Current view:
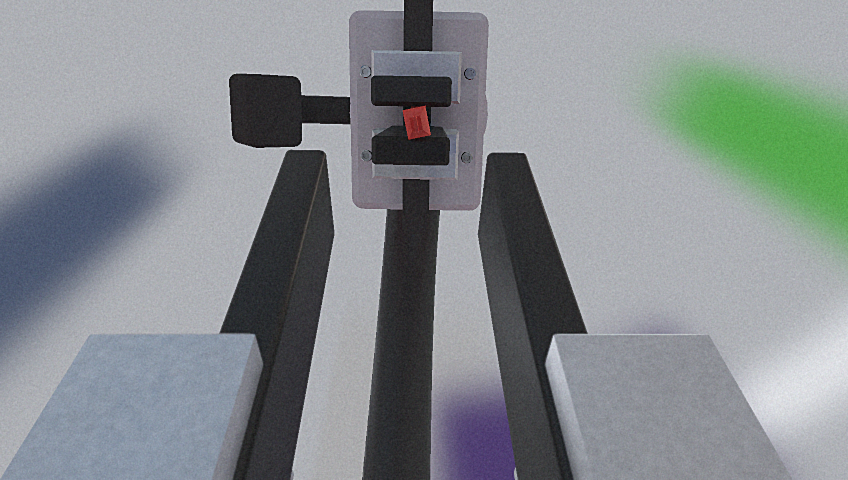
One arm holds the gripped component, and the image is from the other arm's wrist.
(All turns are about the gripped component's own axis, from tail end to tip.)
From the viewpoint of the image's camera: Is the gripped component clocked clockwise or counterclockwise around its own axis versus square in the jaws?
counterclockwise
